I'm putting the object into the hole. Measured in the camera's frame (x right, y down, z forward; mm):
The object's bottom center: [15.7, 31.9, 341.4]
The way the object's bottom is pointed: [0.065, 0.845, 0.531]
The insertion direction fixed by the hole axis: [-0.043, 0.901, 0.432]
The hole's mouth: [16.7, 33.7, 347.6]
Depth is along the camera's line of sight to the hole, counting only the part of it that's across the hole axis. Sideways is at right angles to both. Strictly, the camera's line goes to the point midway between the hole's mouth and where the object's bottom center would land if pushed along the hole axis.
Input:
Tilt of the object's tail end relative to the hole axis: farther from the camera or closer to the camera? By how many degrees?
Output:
7.0° closer
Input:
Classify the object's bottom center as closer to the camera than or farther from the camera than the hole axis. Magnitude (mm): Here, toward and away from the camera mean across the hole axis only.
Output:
4.9 mm closer
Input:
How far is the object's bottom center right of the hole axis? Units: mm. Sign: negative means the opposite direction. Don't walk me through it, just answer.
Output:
-0.8
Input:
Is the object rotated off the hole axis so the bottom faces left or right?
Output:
Right
